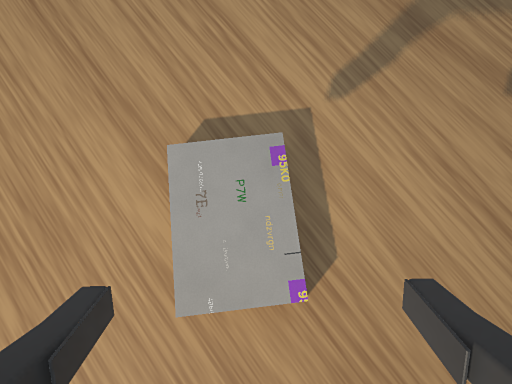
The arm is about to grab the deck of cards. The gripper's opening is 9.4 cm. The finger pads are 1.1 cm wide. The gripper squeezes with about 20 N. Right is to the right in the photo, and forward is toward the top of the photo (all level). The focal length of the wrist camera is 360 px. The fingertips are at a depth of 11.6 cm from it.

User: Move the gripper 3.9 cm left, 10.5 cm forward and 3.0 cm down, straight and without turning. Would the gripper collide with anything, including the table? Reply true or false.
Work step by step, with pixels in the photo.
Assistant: Path of the gripper's tip: [258, 297] to [176, 73]
Height above the table: 9.8 cm to 6.8 cm
Nothing is in the way.
Answer: false
